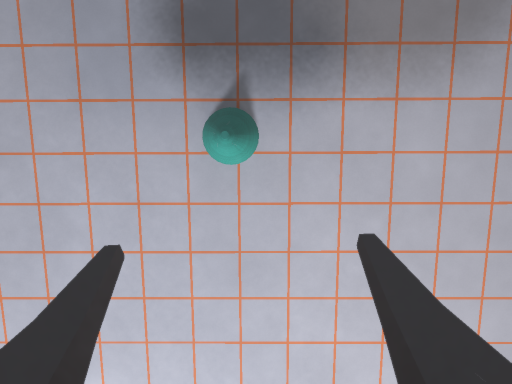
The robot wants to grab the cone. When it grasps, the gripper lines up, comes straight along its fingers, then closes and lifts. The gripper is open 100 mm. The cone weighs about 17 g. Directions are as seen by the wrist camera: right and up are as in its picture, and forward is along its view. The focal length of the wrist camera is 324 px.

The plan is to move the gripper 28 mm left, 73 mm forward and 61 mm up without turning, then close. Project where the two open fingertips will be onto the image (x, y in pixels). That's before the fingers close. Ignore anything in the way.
(125, 136) and (279, 128)

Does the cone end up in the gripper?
Yes.

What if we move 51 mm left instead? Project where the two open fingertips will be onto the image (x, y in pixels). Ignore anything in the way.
(1, 250) and (235, 239)

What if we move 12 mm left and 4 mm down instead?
(94, 260) and (329, 249)
